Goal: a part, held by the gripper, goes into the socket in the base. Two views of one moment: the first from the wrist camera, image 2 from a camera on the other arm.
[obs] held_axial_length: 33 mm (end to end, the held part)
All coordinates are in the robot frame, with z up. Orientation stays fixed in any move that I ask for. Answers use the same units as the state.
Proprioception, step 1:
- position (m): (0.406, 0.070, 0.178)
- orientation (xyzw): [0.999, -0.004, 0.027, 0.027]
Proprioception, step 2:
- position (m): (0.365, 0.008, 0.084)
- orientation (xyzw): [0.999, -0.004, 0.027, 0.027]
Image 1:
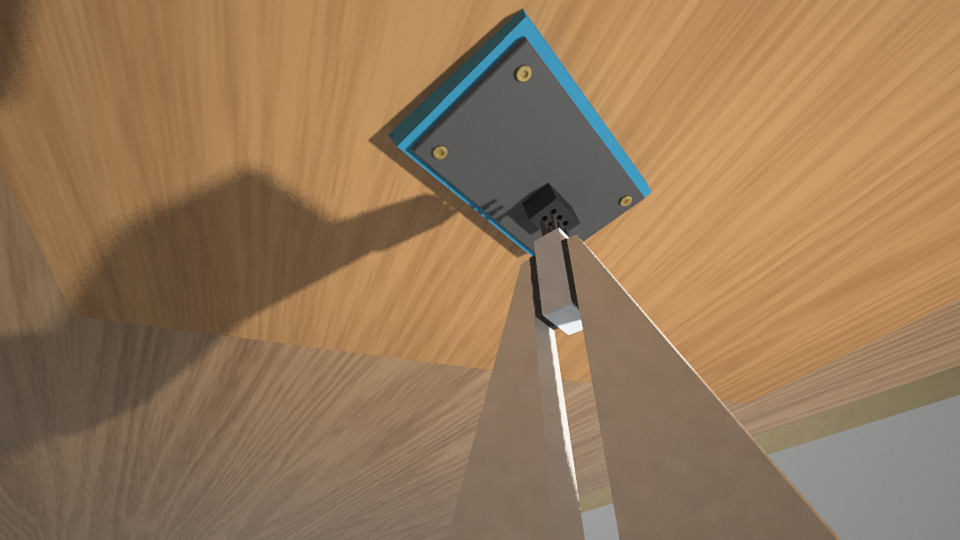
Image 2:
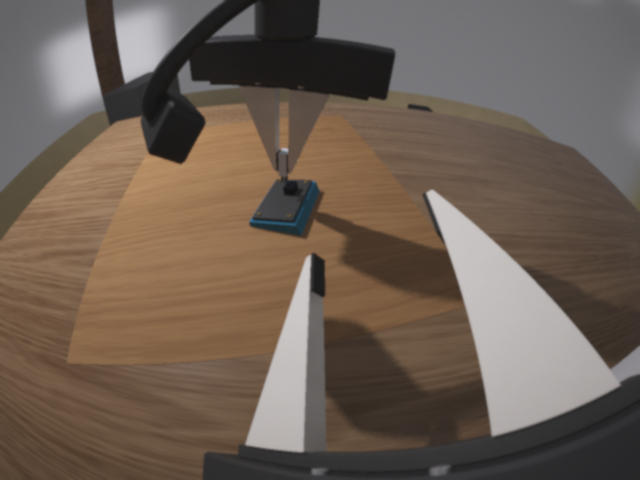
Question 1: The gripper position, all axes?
(0.365, 0.008, 0.084)
